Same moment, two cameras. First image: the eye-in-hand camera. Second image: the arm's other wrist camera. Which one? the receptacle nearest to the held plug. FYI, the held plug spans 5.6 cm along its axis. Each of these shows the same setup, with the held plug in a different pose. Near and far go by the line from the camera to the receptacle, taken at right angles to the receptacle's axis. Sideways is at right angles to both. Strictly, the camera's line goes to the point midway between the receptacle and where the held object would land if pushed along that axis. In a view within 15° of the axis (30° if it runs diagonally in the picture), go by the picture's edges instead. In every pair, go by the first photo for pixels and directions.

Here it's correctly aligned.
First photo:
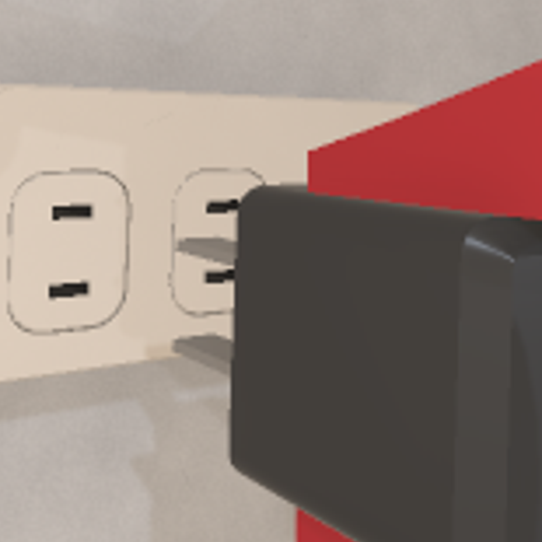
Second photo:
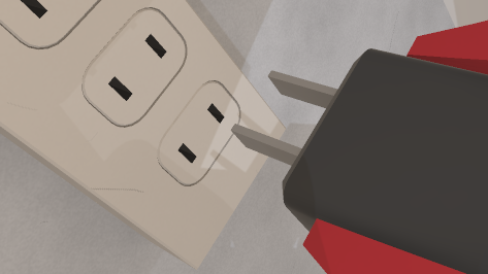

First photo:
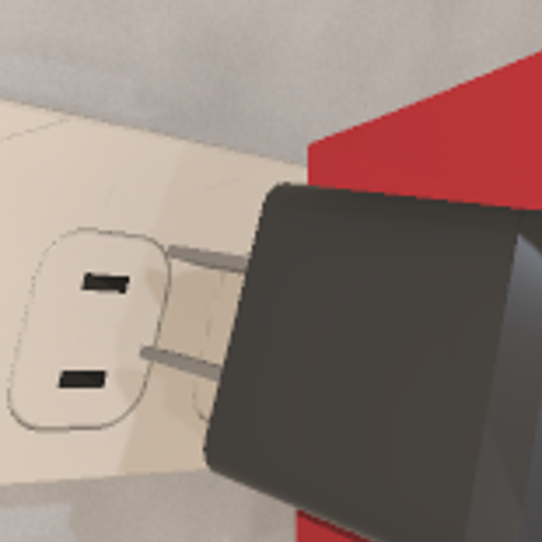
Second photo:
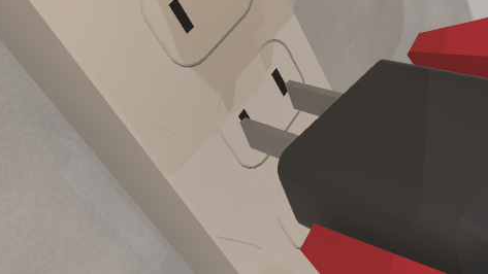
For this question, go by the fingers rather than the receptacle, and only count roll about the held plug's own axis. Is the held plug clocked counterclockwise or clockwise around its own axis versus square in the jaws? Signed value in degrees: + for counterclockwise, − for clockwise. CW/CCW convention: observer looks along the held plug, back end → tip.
-18

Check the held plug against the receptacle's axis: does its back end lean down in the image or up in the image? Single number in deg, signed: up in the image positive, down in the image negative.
7

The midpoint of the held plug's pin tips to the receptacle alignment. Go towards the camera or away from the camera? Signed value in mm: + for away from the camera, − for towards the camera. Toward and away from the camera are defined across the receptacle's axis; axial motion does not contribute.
-2.4

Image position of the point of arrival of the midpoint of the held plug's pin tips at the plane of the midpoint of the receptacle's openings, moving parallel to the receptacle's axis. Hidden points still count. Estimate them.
(135,286)
